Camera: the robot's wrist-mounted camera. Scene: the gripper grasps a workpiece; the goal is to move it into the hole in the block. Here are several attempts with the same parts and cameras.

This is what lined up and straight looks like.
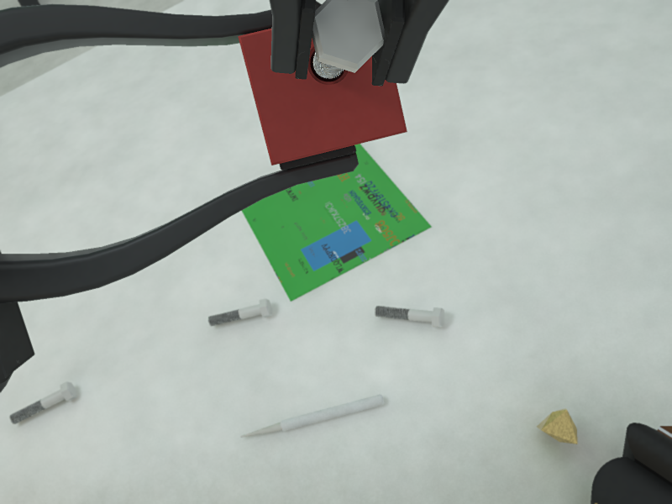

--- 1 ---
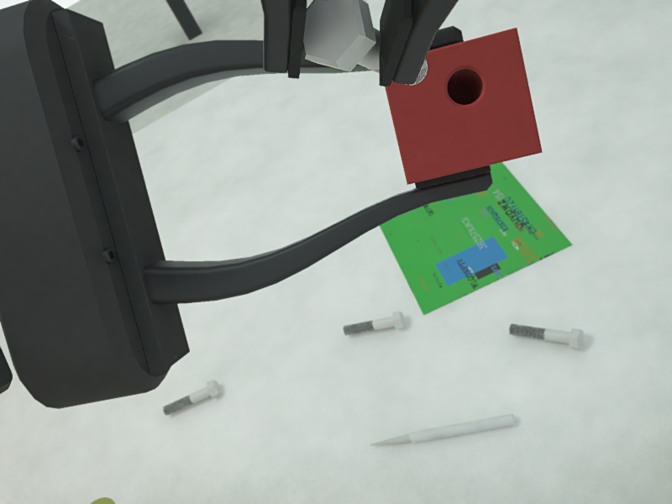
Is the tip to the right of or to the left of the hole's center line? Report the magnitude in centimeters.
1.34 cm left

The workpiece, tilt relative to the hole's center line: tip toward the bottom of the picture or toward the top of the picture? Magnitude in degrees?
1.7° down

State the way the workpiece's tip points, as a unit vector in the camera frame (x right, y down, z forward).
[0.42, -0.10, 0.90]

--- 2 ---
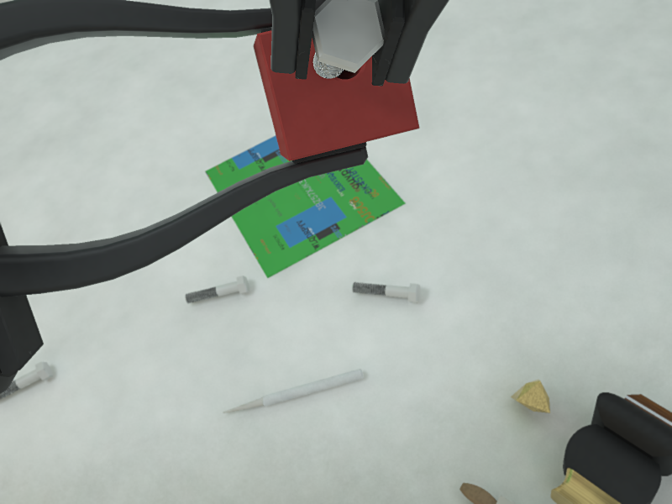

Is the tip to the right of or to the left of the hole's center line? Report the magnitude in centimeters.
0.49 cm left

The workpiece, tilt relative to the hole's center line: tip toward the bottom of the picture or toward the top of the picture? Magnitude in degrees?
2.8° down

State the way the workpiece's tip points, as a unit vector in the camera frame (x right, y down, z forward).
[-0.09, -0.16, 0.98]
